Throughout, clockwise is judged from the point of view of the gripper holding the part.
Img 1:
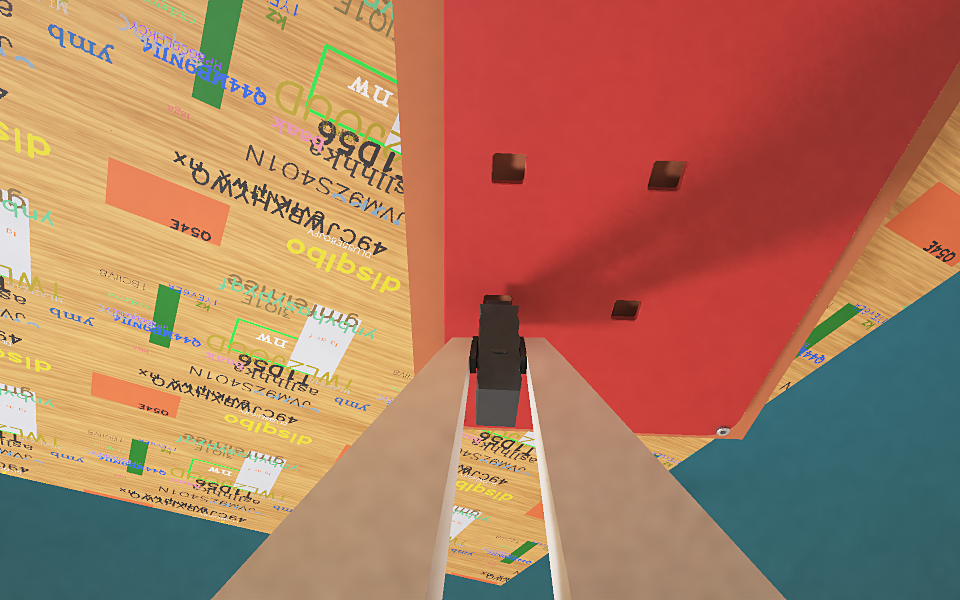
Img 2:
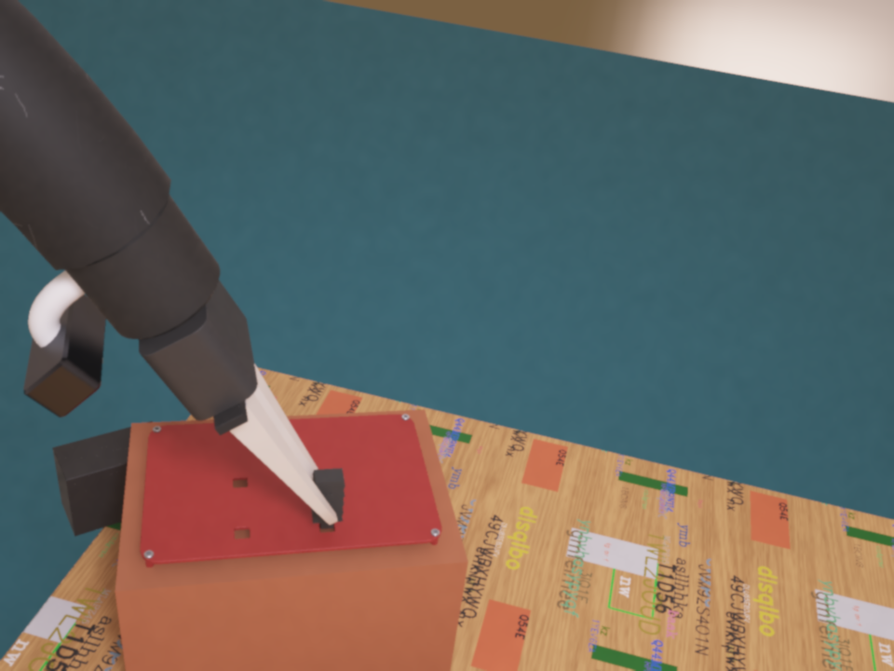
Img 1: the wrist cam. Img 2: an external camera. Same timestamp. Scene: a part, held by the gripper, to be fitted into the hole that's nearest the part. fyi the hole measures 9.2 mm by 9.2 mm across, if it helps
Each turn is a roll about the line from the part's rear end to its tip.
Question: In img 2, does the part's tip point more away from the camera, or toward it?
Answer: away
